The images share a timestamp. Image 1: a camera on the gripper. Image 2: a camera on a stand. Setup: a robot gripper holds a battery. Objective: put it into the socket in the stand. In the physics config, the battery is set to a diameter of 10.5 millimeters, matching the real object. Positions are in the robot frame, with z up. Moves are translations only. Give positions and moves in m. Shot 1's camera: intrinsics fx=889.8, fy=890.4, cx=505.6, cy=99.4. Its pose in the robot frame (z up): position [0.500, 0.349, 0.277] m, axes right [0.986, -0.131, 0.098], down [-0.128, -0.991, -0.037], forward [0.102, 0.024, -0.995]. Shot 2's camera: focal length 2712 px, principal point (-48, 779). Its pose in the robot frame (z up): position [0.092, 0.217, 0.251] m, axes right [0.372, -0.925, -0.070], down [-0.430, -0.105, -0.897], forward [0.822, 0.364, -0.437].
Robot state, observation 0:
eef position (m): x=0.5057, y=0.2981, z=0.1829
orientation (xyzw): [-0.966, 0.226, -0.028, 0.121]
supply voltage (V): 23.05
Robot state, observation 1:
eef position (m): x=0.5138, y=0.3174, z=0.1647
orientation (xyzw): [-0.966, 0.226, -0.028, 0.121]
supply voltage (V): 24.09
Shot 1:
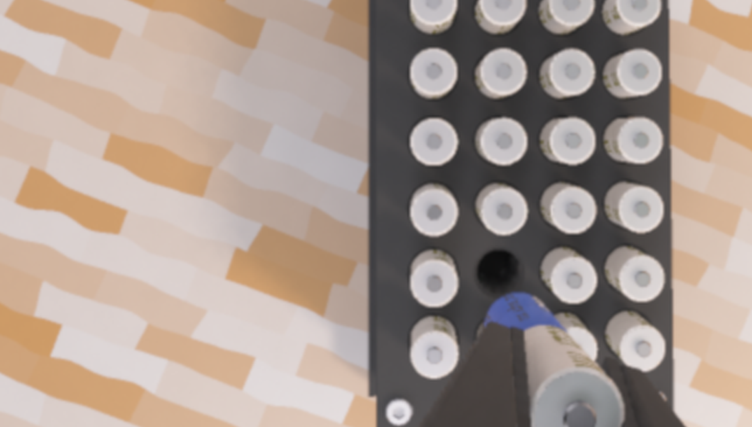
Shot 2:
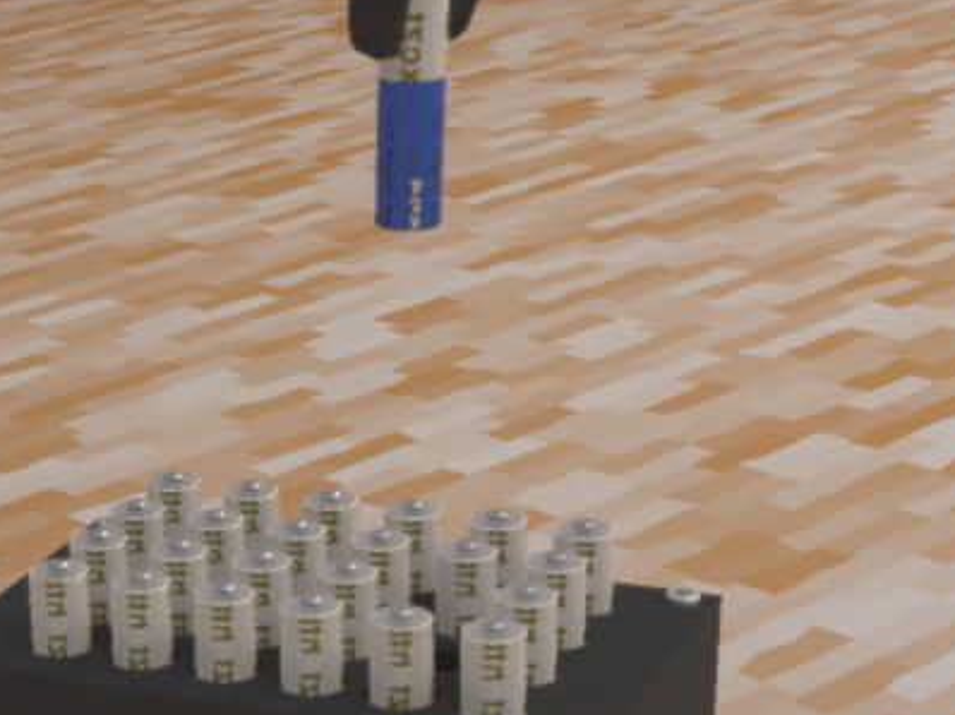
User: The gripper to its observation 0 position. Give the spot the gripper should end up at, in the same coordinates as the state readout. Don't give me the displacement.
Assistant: x=0.5057, y=0.2981, z=0.1829
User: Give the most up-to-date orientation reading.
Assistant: [-0.966, 0.226, -0.028, 0.121]
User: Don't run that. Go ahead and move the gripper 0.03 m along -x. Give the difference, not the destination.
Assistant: x=-0.0300, y=0.0000, z=0.0000
